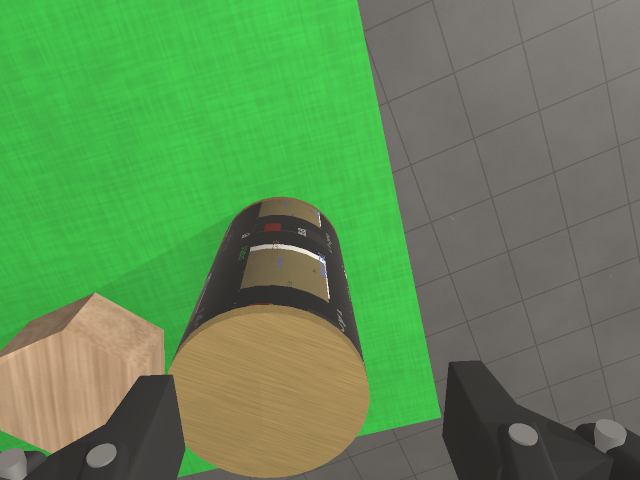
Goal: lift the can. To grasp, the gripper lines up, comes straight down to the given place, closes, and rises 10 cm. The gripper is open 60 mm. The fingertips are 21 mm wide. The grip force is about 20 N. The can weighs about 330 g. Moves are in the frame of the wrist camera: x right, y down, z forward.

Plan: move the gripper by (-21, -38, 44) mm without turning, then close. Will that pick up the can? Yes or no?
No

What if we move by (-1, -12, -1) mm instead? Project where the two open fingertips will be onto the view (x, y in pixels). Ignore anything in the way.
(172, 361) and (441, 349)
